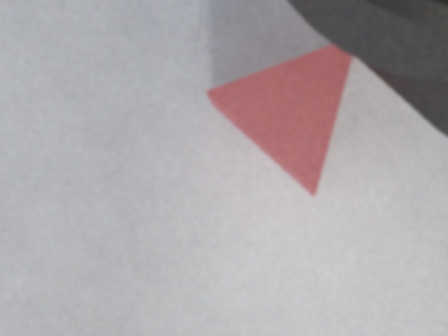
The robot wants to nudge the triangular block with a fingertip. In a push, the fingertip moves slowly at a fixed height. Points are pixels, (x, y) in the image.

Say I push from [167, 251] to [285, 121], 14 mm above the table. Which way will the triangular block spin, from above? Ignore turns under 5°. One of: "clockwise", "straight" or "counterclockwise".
straight
